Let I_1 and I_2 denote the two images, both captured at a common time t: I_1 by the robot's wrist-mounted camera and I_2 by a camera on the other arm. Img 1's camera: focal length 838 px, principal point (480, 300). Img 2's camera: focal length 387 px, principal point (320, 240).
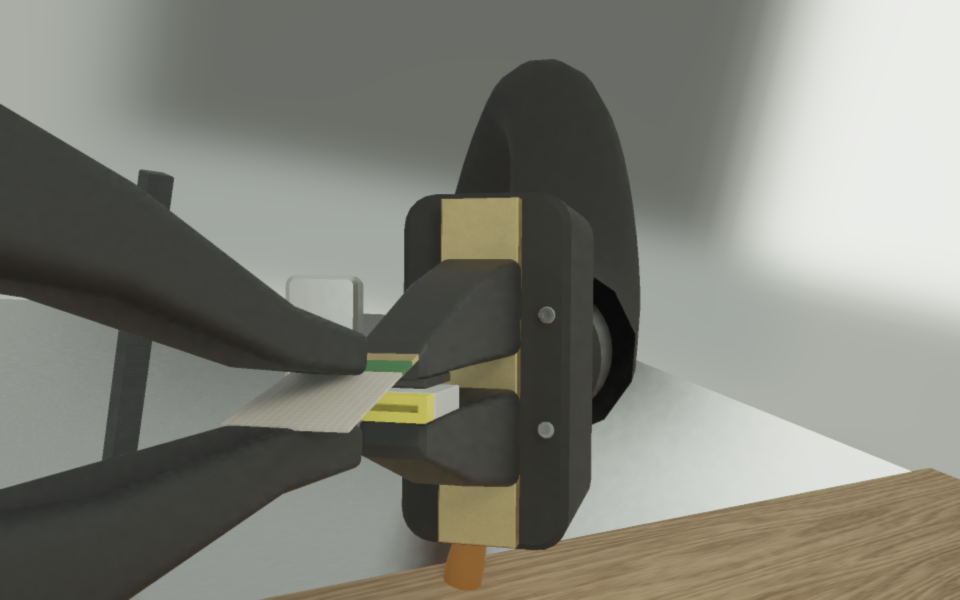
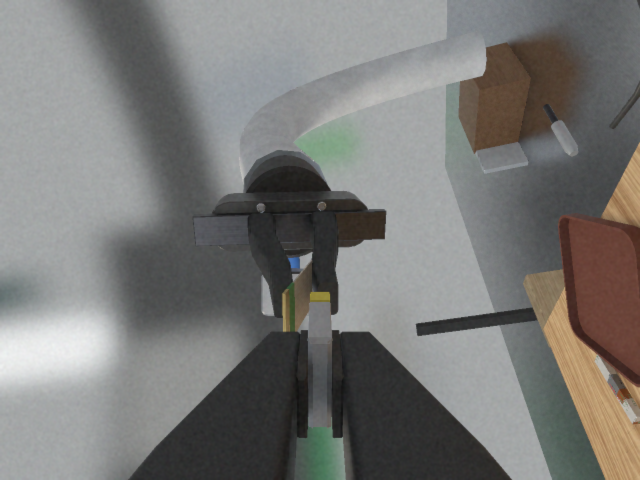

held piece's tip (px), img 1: (367, 355)
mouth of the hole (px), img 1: (369, 407)
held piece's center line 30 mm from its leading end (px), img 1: (299, 414)
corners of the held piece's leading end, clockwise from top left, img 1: (317, 352), (418, 354), (418, 359), (317, 357)
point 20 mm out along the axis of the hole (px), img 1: (326, 421)
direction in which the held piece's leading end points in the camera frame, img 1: [0.21, -0.23, 0.95]
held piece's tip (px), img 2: (284, 322)
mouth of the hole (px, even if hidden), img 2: (320, 330)
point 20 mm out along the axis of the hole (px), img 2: (320, 299)
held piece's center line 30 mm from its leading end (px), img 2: (308, 287)
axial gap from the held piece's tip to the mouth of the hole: 13 mm
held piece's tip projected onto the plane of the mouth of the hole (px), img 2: (280, 345)
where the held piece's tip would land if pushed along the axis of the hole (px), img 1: (392, 351)
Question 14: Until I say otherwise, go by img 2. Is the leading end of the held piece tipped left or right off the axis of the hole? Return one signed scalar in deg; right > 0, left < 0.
-13
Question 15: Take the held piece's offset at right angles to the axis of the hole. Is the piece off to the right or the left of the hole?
It's off to the left.
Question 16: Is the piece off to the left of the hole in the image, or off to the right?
It's off to the left.
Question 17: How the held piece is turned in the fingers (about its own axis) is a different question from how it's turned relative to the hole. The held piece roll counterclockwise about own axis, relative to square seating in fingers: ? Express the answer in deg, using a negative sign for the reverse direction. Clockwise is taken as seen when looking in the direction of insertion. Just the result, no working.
1
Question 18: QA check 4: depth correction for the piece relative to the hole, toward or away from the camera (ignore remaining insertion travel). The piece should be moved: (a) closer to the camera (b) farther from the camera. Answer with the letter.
a
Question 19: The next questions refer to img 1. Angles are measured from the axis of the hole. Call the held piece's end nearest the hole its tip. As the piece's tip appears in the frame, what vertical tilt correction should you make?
Tip tilted down
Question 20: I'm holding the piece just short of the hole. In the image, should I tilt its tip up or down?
Down
